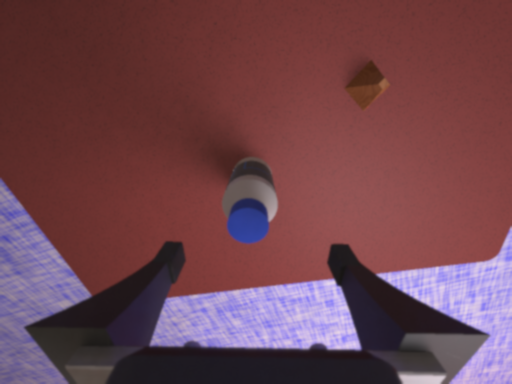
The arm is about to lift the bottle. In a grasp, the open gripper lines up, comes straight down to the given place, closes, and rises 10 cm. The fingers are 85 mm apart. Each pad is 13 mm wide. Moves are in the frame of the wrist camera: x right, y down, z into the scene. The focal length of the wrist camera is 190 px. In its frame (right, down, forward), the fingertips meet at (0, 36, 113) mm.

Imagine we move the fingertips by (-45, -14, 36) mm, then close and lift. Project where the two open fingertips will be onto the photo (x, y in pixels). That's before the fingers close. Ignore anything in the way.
(143, 219) and (252, 220)

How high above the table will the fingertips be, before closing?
78 mm

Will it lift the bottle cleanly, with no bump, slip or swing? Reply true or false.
false
